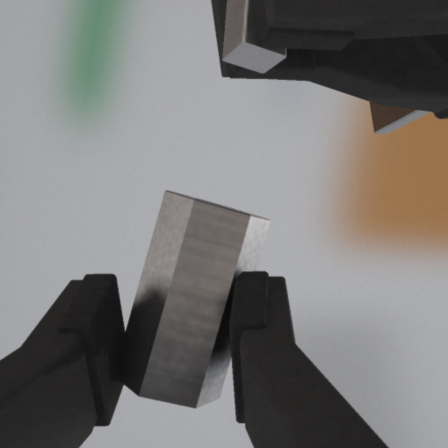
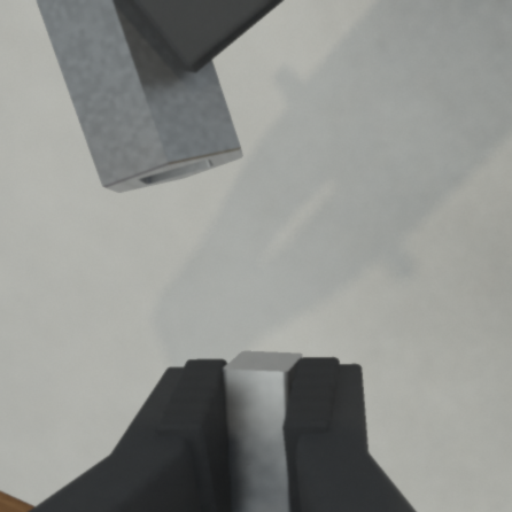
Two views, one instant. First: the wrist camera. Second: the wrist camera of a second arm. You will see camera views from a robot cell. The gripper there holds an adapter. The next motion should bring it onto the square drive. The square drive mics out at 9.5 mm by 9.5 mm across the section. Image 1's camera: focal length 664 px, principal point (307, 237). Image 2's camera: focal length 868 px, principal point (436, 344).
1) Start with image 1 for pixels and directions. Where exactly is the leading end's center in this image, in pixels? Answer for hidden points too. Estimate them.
(219, 204)
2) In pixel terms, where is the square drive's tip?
(253, 58)
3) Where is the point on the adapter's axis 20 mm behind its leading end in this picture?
(191, 300)
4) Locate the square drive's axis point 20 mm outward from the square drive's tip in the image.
(247, 156)
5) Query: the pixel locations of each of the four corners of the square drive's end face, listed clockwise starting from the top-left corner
(221, 60), (243, 41), (287, 56), (263, 73)
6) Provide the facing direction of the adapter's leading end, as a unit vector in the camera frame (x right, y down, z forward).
[0.28, -0.96, -0.02]
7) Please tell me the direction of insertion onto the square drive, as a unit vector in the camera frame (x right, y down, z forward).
[0.05, -0.98, 0.20]
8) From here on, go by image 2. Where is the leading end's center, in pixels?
(177, 172)
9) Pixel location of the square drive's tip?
(264, 360)
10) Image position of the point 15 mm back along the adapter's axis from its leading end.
(140, 65)
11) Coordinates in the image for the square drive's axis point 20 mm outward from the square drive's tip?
(258, 225)
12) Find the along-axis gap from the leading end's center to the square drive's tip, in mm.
27
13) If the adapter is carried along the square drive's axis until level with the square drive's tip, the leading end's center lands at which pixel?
(189, 357)
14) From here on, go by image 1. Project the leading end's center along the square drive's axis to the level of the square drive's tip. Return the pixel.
(228, 78)
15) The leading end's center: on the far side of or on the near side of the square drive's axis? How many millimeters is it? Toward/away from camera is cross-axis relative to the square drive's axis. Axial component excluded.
10 mm to the far side
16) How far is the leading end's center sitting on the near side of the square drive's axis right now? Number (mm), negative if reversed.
-10
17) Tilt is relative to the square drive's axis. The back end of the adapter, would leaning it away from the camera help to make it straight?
No
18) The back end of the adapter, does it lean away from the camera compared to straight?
Yes
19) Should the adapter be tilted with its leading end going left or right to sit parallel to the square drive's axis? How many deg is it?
12° left
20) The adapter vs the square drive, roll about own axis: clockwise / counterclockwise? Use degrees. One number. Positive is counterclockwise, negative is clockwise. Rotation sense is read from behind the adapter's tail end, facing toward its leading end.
18
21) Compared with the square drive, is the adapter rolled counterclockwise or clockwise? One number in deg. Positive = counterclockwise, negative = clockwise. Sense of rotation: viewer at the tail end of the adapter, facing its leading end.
18
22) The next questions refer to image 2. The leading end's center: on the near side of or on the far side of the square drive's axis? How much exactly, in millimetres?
4 mm to the far side
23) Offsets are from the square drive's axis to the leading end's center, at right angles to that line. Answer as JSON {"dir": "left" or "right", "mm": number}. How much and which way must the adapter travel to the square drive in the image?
{"dir": "right", "mm": 11}
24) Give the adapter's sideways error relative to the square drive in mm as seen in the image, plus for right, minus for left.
-11 mm
